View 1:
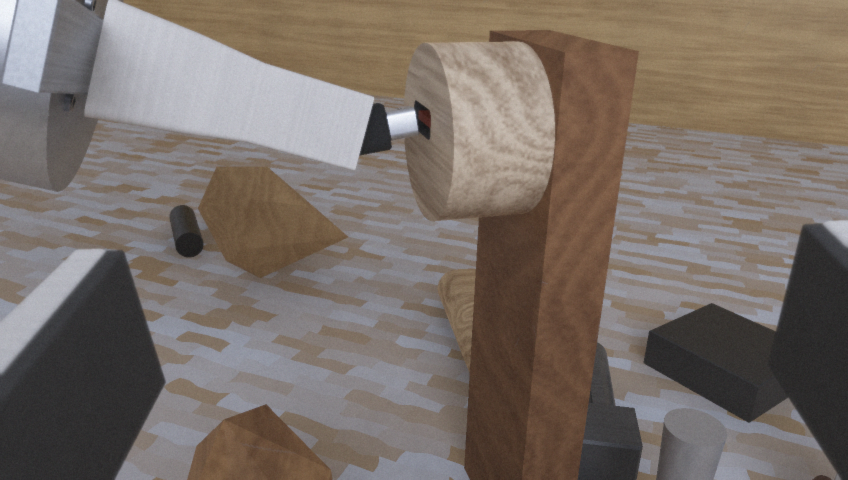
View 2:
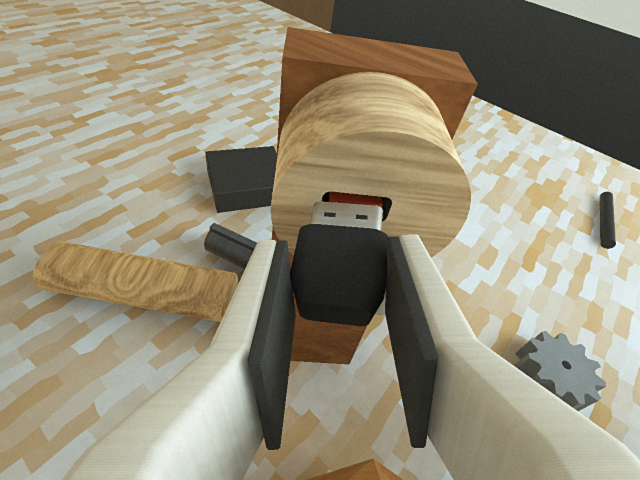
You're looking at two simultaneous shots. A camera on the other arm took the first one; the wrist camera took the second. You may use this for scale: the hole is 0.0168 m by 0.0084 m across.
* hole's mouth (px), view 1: (422, 119)
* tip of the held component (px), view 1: (414, 120)
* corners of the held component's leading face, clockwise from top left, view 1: (408, 105), (414, 107), (420, 135), (413, 132)
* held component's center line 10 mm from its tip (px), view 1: (379, 126)
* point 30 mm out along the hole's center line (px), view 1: (314, 124)
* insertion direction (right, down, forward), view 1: [0.96, -0.09, 0.27]
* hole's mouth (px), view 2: (355, 207)
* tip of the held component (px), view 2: (347, 213)
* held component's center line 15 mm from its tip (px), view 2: (340, 268)
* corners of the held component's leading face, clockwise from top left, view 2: (312, 200), (383, 205), (381, 225), (315, 220)
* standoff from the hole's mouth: 2 mm
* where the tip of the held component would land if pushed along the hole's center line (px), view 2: (347, 208)
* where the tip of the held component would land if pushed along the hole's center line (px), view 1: (420, 119)

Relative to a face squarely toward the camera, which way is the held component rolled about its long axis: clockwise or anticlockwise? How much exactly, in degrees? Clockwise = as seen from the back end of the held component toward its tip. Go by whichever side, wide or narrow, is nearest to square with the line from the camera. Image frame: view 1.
4 degrees clockwise

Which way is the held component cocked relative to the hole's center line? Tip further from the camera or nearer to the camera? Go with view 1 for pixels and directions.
nearer

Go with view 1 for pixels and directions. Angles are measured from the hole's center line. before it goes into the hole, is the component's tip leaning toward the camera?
yes

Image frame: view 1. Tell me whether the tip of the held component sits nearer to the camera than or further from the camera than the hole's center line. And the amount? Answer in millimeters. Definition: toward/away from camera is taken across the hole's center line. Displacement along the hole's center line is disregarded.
2 mm further

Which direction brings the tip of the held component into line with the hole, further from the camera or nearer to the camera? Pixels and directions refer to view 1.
nearer

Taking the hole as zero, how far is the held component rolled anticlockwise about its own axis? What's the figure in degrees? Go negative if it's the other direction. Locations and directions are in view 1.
11
